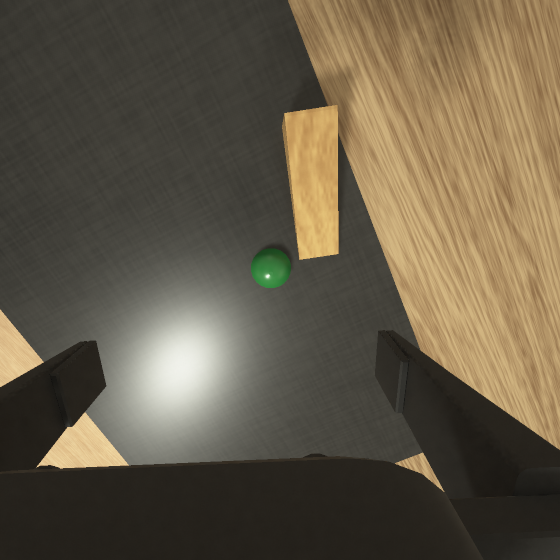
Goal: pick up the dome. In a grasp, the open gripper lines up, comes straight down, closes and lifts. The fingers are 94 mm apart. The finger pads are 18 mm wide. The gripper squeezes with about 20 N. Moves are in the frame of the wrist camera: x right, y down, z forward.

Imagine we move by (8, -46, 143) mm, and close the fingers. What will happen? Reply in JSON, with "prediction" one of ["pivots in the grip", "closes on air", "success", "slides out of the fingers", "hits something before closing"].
{"prediction": "slides out of the fingers"}

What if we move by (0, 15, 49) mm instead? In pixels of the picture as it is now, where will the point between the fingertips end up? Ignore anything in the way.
(253, 363)

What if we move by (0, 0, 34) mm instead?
(250, 338)

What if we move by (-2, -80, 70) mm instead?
(253, 187)

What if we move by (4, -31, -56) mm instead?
(215, 252)

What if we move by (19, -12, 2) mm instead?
(295, 323)

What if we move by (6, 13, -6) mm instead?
(256, 402)

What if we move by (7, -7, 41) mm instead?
(265, 320)

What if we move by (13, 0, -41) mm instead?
(276, 410)
